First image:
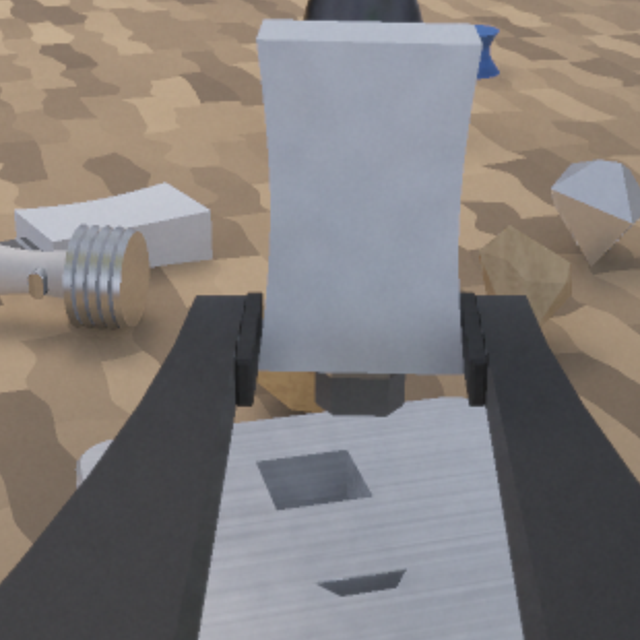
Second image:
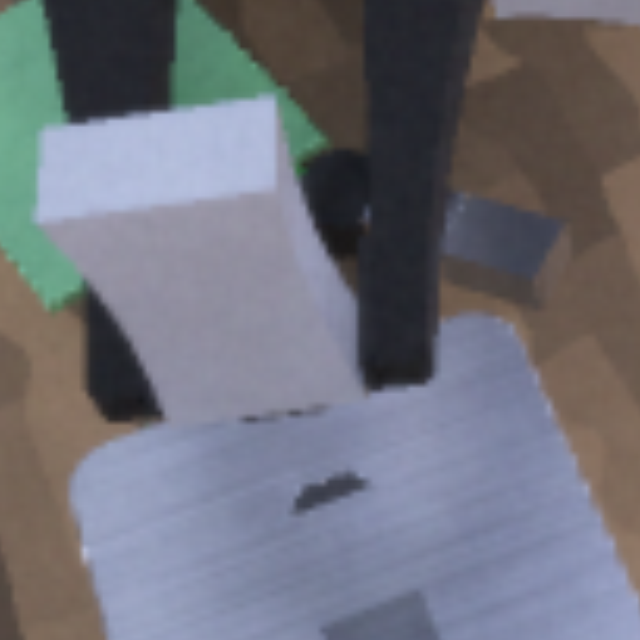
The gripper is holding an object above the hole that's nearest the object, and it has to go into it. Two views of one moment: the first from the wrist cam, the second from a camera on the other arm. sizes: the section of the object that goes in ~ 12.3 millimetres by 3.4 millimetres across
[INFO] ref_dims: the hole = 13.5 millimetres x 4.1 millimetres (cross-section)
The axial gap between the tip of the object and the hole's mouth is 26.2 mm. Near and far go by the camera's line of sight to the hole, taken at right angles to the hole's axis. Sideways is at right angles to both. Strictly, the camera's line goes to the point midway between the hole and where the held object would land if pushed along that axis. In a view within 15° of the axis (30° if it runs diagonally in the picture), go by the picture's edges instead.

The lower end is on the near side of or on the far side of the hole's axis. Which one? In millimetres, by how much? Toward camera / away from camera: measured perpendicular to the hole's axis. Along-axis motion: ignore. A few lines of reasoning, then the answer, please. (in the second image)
The second image: lower end at (287, 406), hole at (327, 490)
The first image: lower end at (359, 410), hole at (364, 583)
Let g be the gap along the axis, d the offset away from the second image's camera, and s the offset to the right in the second image
s ≈ 0.0 mm
In the second image it looks 12.7 mm out along the axis: 0.57 g + 0.82 d = 12.7
In the first image it looks 23.1 mm out along the axis: 0.82 g - 0.53 d - 0.2 s = 23.1
Solving: g = 26.3 mm, d = -2.8 mm
Answer: Near side, 2.8 mm
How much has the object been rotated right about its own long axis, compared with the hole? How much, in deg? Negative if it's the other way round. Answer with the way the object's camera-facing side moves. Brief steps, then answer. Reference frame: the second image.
Across its lower end, its midline runs from (247, 412) to (328, 401)
Matched to the hole, that would run from (248, 421) to (326, 391)
So it's rolled about 16° left
Answer: -16
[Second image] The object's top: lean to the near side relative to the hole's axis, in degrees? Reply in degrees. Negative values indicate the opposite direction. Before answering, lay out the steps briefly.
Lower end at (287, 406)
50 mm back along its center line: (161, 167)
If it were straight, that would be at (168, 155)
The difference has a component of 8.4 px to the near side
At about 6.49 px/mm, that's 8.4 / 6.49 = 1.3 mm
Its top leans asin(1.3 / 50) = 1° that way, so its lower end points to the far side
Answer: 1
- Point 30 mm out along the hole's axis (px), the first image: (366, 395)
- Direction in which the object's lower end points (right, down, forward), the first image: [-0.02, 0.93, 0.37]
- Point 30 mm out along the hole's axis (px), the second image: (273, 375)
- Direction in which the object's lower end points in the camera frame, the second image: [0.10, 0.44, 0.89]
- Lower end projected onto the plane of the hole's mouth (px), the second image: (333, 504)
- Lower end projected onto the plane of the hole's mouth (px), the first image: (357, 572)
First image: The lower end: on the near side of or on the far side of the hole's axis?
Far side
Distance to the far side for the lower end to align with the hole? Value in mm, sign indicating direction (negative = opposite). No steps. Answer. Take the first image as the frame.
-2.7
